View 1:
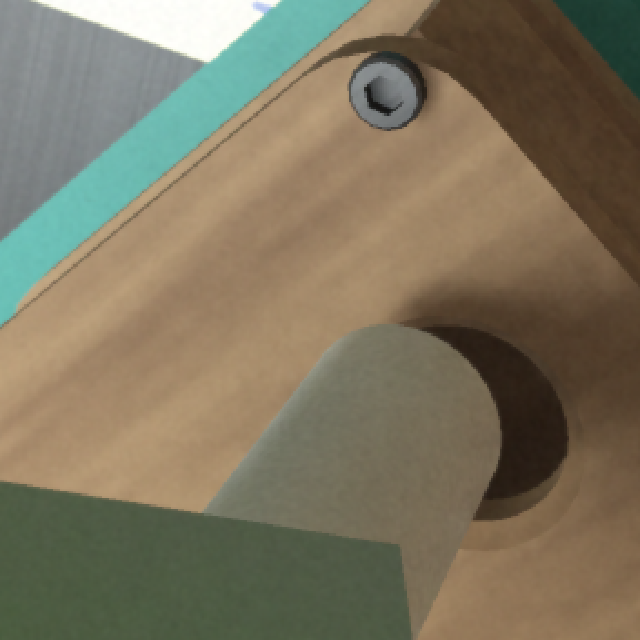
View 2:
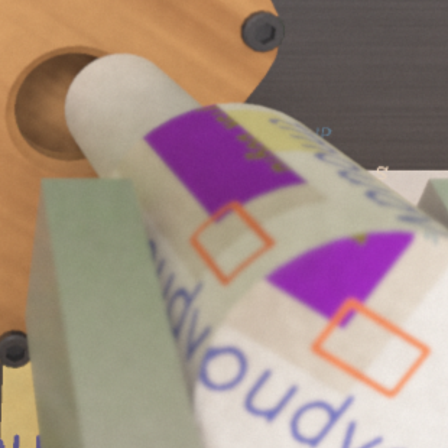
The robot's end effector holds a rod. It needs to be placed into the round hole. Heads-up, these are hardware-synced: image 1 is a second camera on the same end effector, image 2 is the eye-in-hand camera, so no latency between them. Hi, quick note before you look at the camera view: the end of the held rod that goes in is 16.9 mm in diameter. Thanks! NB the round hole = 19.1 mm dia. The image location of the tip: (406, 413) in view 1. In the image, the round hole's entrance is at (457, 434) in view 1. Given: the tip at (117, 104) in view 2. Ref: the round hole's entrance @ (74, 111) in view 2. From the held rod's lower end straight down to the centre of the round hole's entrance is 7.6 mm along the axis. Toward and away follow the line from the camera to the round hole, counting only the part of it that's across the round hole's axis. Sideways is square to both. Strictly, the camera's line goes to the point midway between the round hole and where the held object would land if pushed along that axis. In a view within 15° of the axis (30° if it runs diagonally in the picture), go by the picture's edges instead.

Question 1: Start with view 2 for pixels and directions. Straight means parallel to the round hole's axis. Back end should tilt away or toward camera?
away
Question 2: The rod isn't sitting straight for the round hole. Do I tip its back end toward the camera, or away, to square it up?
Away
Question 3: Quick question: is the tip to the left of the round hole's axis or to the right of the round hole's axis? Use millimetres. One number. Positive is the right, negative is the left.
6
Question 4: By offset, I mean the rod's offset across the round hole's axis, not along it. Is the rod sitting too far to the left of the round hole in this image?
No
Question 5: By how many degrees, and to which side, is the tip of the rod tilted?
3.2° to the left
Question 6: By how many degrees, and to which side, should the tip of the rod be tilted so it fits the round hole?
3.2° to the right
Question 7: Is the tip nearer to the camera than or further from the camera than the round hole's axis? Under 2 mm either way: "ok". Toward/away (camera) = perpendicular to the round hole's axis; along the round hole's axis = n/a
ok
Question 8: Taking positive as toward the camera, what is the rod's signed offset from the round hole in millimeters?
+1 mm
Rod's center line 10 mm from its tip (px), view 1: (369, 474)
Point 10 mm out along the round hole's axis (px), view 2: (86, 135)
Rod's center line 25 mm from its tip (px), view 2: (168, 163)
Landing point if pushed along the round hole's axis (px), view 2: (106, 87)
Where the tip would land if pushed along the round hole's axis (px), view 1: (427, 368)
